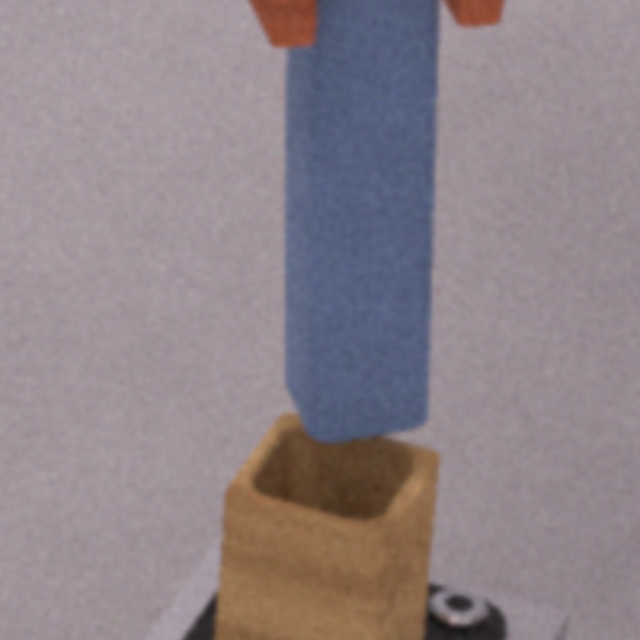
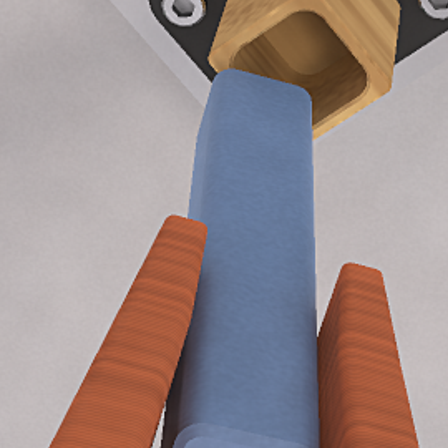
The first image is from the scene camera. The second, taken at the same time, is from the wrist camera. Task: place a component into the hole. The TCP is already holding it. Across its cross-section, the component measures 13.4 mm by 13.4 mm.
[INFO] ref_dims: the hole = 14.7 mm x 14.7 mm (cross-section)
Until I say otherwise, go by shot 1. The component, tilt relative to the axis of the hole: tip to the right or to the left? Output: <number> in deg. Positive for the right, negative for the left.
3.0

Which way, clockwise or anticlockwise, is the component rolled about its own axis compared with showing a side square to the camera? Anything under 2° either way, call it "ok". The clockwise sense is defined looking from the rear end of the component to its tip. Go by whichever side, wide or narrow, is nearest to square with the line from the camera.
anticlockwise

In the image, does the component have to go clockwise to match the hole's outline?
Yes.

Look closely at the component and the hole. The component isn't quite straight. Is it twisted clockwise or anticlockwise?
anticlockwise

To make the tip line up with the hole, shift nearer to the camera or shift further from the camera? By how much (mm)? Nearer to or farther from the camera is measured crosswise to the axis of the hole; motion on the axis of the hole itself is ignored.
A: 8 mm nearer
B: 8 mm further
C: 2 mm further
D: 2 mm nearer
A

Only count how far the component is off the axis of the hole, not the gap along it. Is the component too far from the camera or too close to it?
Too far from the camera, by 8 mm.

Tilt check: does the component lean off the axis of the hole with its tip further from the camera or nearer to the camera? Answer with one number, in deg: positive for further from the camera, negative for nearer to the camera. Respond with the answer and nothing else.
5.7

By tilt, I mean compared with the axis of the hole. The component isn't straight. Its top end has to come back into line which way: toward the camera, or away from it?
away

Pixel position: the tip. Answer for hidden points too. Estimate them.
(355, 404)

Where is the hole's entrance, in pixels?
(333, 471)

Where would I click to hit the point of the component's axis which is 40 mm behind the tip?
(360, 95)

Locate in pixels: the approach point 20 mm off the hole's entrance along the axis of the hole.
(346, 310)

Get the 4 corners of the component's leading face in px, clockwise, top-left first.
(288, 380), (393, 364), (424, 428), (317, 445)

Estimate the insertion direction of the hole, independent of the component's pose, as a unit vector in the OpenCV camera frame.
[-0.01, 0.87, 0.48]

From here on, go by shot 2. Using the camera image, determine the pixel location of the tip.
(254, 119)

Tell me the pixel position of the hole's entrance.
(300, 73)

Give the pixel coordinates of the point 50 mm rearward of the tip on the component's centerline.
(244, 309)

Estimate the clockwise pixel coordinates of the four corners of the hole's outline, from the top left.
(222, 61), (309, 2), (376, 85), (291, 141)

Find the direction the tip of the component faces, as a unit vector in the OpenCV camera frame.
[-0.08, -0.47, 0.88]

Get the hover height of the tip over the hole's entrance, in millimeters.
4 mm

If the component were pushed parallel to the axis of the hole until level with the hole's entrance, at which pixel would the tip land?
(257, 106)

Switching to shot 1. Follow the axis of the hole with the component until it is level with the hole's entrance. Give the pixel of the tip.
(353, 433)

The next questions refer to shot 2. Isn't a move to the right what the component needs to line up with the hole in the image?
Yes

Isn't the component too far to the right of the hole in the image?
No
